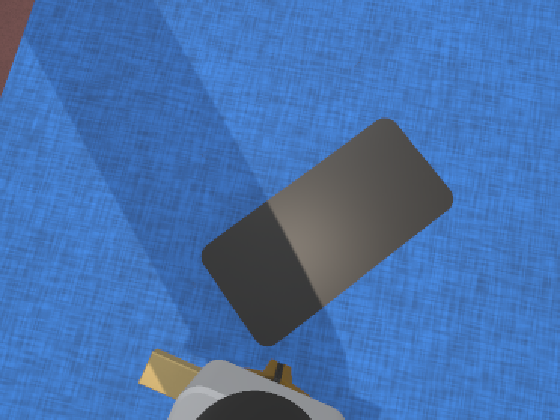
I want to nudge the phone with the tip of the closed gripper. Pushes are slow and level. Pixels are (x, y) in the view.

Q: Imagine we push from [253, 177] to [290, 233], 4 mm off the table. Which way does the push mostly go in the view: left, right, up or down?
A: down

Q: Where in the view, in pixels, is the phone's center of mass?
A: [328, 227]

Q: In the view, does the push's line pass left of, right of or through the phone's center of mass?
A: Left of it

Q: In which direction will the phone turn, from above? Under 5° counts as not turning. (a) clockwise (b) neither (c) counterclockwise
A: c
